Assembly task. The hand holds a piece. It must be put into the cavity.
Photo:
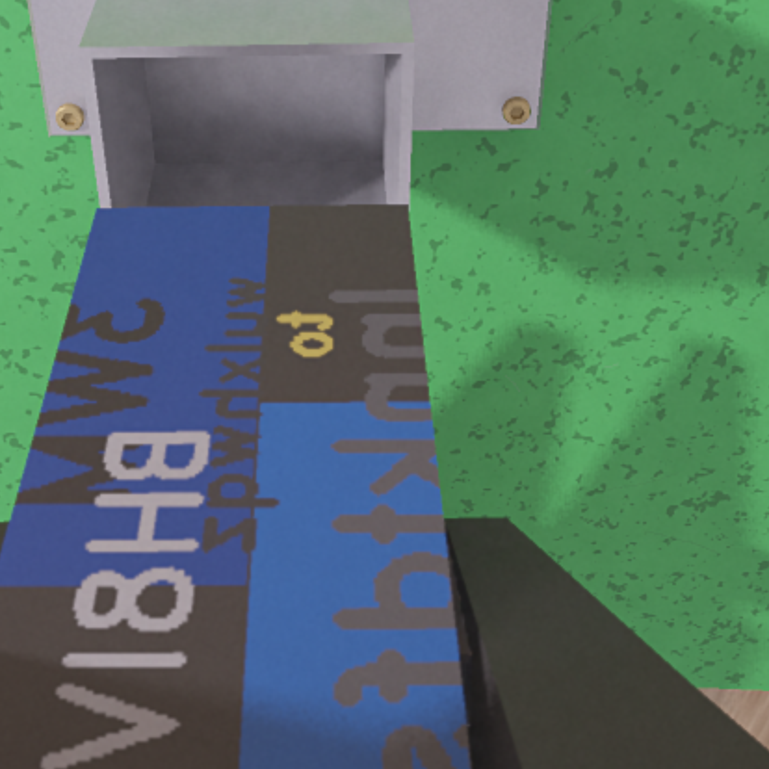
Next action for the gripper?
It's lined up and straight, so push it straight in.

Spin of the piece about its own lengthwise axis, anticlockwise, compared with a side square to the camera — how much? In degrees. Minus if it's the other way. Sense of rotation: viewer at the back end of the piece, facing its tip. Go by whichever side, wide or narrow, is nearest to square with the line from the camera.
+5
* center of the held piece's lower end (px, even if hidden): (258, 327)
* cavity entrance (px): (253, 189)
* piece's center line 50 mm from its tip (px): (236, 671)
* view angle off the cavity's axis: 31°
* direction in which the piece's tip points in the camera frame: [0.01, -0.57, 0.82]
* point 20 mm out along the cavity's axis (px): (246, 269)

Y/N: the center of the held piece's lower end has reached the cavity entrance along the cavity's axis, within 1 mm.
no
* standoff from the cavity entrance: 31 mm
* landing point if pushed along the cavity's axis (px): (267, 194)
